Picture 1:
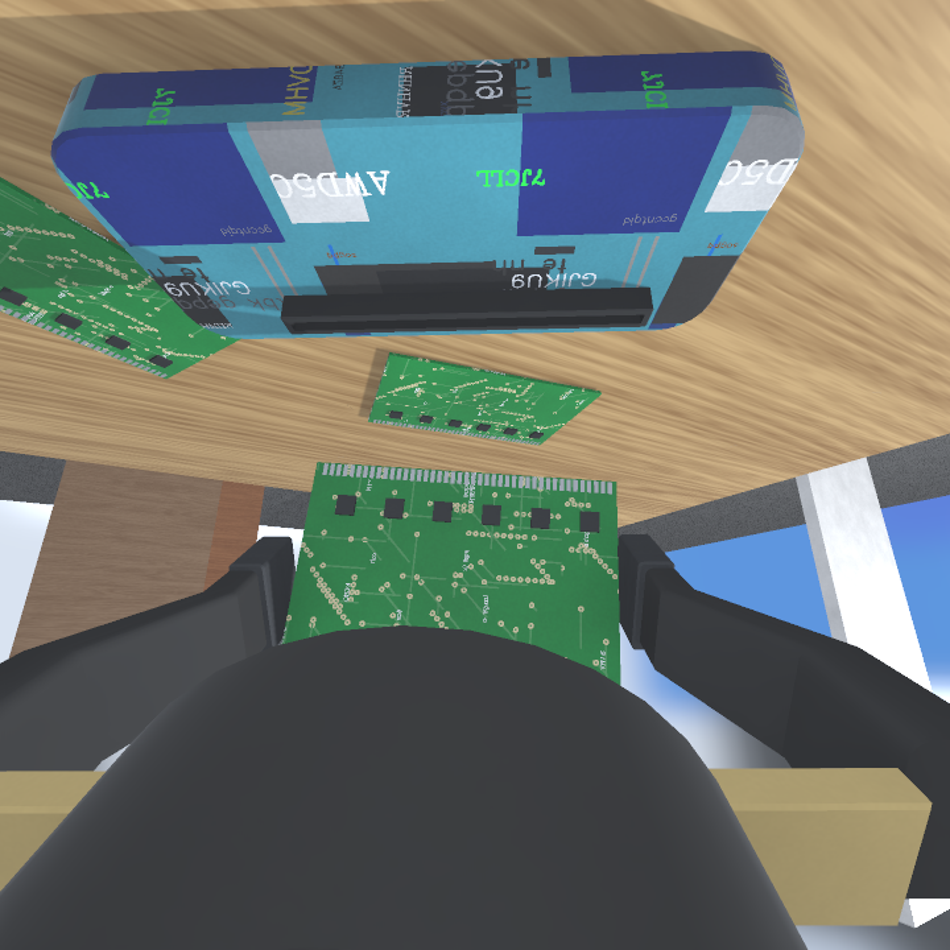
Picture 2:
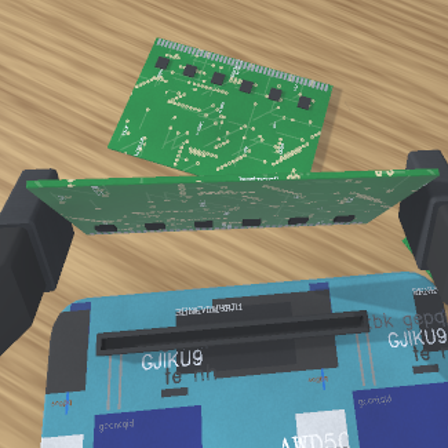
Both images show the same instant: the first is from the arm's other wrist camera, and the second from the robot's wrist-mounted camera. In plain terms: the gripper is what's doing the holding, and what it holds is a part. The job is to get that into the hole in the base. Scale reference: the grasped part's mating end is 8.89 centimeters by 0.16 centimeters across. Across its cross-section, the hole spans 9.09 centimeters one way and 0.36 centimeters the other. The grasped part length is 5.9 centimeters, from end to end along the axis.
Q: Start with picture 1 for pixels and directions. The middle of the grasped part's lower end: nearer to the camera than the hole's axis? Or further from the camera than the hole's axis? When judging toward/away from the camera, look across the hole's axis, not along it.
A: Further
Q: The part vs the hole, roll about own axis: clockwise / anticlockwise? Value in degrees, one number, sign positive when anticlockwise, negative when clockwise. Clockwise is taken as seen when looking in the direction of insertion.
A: -1.3
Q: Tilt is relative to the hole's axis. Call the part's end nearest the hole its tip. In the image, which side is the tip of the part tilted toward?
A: Right
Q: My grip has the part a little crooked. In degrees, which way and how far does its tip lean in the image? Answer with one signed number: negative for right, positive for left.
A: -4.4°
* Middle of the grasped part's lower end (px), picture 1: (465, 472)
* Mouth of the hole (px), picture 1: (465, 323)
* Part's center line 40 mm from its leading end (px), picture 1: (453, 611)
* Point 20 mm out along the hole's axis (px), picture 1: (465, 391)
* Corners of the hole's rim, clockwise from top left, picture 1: (290, 322), (643, 314), (639, 323), (296, 331)
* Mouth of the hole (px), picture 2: (233, 332)
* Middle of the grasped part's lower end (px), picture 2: (230, 226)
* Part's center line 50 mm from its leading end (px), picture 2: (239, 188)
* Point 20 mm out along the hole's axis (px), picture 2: (231, 333)
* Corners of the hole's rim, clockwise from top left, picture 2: (102, 338), (361, 315), (363, 327), (101, 350)
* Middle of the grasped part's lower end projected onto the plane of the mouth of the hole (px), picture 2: (233, 241)
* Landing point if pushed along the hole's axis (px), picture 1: (466, 382)
